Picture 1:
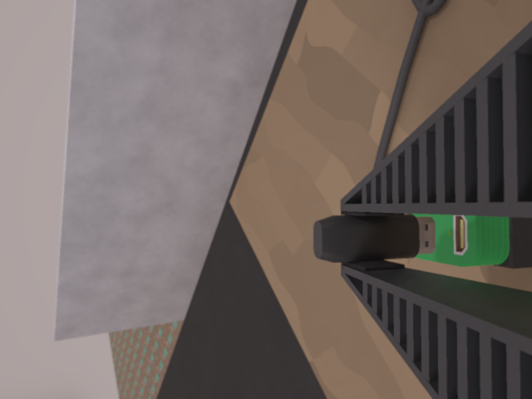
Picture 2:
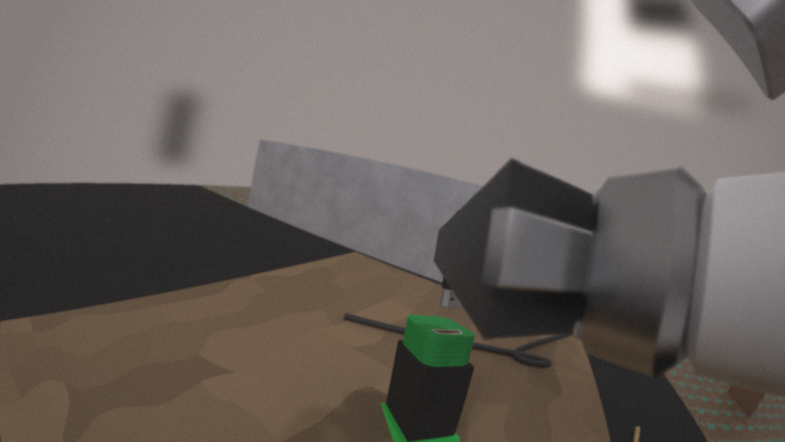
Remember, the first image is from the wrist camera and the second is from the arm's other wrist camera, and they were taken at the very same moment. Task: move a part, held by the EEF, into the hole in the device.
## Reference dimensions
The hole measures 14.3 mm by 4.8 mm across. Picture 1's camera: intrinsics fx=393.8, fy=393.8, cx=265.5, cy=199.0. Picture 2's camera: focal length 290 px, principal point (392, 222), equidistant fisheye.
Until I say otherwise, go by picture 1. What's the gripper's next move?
It's lined up and straight, so guide it straight in.
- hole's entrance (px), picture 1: (460, 233)
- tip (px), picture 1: (431, 235)
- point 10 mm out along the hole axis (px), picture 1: (439, 234)
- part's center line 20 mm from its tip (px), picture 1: (386, 236)
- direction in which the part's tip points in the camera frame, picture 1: [0.95, -0.01, 0.30]
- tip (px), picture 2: (453, 306)
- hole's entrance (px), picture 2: (448, 331)
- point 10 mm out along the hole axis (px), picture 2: (452, 313)
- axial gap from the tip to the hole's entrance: 13.5 mm
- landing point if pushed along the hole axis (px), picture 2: (448, 331)
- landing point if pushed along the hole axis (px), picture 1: (460, 233)
